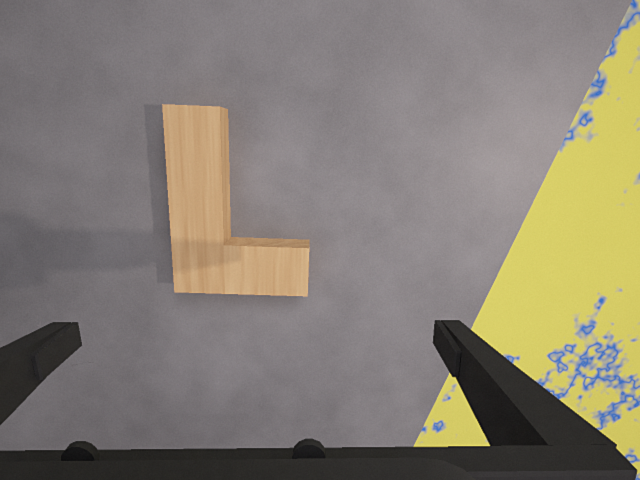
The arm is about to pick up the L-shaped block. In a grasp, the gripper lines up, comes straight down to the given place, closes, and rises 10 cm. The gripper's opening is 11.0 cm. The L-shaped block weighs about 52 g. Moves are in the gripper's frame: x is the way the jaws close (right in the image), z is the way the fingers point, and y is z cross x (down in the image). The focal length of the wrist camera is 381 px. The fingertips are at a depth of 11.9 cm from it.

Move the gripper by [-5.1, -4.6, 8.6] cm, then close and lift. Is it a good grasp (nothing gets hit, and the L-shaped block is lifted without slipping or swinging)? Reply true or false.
false

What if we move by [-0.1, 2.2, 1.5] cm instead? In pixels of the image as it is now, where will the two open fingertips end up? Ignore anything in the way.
[113, 366] and [414, 364]

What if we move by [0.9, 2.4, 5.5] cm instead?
[178, 321] and [412, 320]
